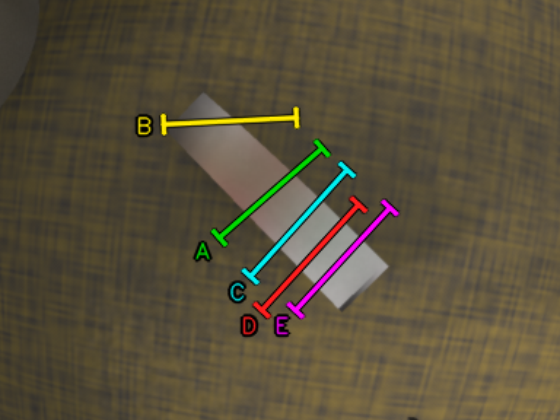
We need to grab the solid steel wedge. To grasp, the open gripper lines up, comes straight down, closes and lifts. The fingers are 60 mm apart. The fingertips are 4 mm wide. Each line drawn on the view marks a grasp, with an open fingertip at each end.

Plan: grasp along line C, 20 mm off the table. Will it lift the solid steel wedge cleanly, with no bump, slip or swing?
Yes.
